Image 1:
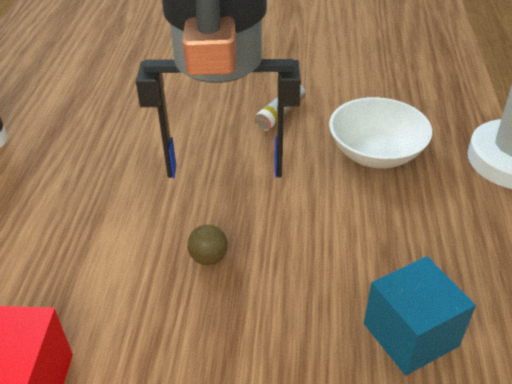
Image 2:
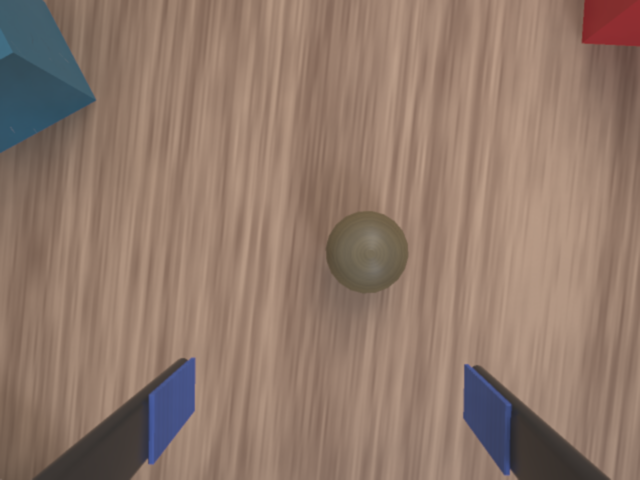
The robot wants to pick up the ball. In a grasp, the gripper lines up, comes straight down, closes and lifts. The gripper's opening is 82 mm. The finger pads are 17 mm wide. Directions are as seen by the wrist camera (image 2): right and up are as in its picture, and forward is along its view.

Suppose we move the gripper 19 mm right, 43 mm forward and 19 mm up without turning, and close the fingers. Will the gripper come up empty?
Yes

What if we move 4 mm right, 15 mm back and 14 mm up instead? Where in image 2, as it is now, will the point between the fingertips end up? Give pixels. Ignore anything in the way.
(343, 357)

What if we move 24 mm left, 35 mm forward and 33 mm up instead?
(266, 270)

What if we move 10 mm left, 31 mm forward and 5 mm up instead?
(301, 345)

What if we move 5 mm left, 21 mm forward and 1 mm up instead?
(311, 363)

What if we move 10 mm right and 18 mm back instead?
(367, 411)
